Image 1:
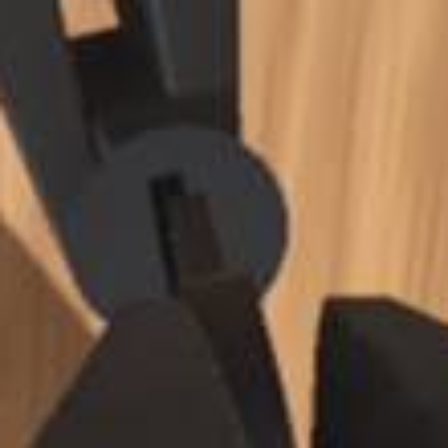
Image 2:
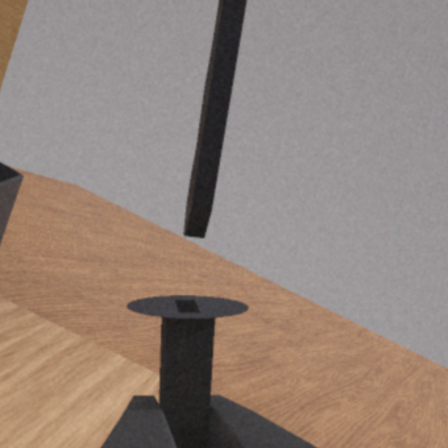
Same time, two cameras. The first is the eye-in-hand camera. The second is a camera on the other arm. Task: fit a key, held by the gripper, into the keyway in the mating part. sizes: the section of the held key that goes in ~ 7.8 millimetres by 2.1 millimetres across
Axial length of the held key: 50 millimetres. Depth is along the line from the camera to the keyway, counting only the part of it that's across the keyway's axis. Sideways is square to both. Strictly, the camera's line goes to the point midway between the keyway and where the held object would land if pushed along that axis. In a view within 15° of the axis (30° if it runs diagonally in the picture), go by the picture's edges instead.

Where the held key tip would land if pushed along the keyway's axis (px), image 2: (190, 310)
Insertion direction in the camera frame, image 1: [-0.08, -0.41, 0.91]
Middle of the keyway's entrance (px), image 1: (177, 237)
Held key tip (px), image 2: (193, 236)
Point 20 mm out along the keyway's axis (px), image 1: (247, 352)
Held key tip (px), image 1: (193, 242)
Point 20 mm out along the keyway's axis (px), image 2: (195, 111)
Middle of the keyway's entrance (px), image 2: (187, 306)
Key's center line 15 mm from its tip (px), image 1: (215, 338)
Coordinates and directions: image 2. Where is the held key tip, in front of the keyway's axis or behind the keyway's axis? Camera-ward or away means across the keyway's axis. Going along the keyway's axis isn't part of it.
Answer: In front
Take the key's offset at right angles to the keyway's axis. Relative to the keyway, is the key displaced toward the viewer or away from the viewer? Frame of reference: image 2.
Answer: Toward the viewer
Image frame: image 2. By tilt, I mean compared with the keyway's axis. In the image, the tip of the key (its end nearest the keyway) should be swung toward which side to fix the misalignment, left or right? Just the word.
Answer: right
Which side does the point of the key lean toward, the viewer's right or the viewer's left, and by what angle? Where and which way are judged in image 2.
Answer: The viewer's left, 7°
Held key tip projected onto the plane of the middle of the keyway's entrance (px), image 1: (168, 202)
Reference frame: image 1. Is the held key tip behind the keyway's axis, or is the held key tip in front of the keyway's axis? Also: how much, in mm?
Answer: 2.3 mm in front
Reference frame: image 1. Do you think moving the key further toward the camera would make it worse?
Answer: Yes
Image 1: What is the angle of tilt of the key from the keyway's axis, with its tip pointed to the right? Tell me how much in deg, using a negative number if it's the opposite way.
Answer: 6
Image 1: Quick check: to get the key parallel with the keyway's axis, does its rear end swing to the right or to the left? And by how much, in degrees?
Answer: 6° right
